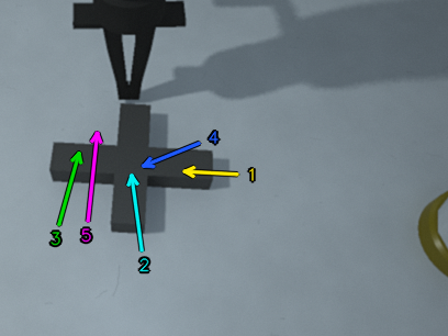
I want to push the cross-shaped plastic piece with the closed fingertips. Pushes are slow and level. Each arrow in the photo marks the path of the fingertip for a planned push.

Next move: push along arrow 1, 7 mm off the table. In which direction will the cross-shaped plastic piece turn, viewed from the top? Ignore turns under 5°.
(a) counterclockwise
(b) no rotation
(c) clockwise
b
